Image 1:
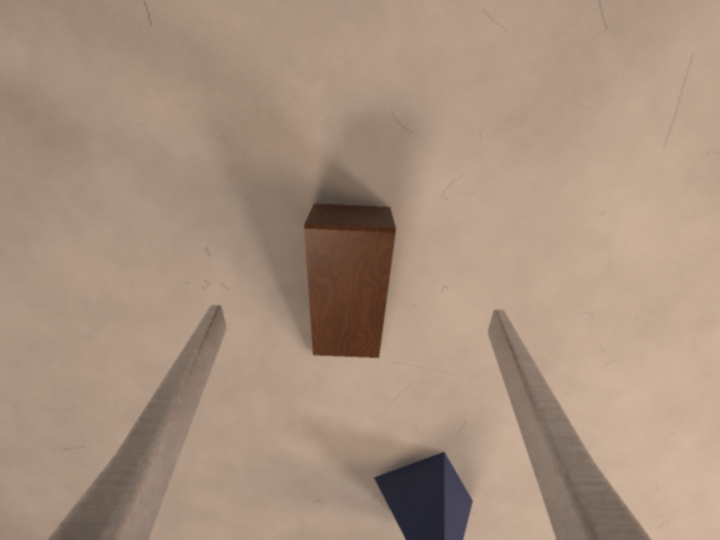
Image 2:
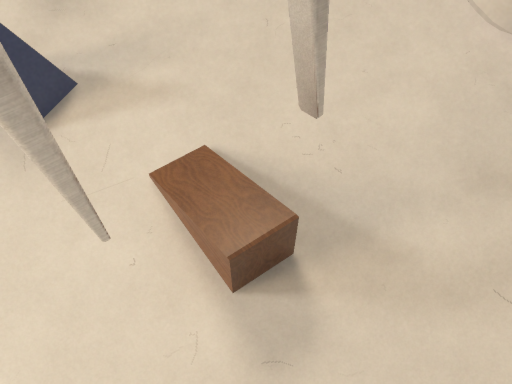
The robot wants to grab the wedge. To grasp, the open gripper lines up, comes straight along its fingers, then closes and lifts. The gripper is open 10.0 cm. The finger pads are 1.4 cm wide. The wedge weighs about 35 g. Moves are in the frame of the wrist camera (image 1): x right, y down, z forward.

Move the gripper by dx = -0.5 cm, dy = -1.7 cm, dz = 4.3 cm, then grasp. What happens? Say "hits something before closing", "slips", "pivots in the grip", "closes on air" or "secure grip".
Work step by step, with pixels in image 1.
Open fingertips: (243, 271) and (450, 274)
Their height above the table: 1.0 cm
Way in: clear.
The fingers overlap it by 1.4 cm from their tips.
Width at the pads: 3.6 cm
Once gripped, the pads press on it head-on.
Weight: about 35 g
Center of mass: (349, 273)
The pads can hold that.
Answer: secure grip

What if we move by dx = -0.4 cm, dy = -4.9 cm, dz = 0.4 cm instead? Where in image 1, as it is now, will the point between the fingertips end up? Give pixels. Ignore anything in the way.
(347, 188)

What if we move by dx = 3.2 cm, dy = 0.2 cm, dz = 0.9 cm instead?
(438, 319)

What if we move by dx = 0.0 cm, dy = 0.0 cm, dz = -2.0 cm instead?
(357, 325)

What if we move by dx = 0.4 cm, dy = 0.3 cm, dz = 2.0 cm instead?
(366, 319)

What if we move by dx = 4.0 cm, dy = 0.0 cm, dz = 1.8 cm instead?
(453, 313)

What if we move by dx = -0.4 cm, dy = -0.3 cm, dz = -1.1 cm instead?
(346, 313)

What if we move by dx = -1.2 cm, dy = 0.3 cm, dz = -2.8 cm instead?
(318, 339)

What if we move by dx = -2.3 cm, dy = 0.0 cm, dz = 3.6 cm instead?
(307, 308)
